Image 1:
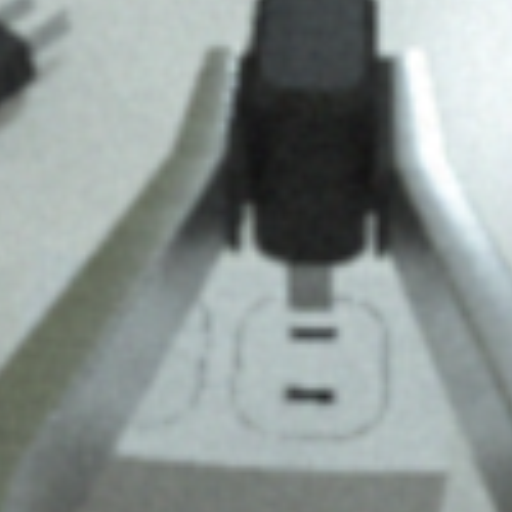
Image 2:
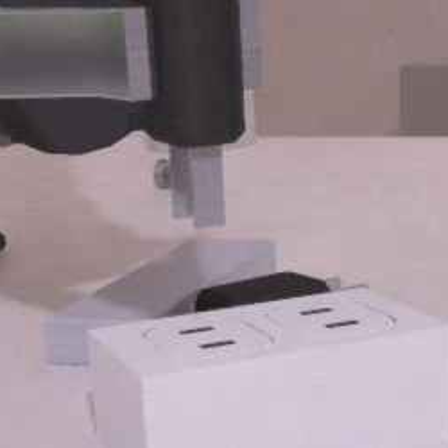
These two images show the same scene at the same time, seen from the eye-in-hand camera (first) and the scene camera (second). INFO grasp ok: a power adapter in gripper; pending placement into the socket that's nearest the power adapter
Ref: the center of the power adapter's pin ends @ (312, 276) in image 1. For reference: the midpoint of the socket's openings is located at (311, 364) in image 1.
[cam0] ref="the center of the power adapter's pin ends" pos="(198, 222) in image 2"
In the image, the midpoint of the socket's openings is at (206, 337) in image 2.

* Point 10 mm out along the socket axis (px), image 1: (311, 330)
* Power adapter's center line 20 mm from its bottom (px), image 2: (192, 122)
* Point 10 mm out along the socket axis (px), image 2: (203, 291)
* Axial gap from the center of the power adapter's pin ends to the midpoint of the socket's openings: 24.6 mm
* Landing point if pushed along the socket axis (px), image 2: (206, 337)
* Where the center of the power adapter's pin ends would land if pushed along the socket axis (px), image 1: (311, 364)
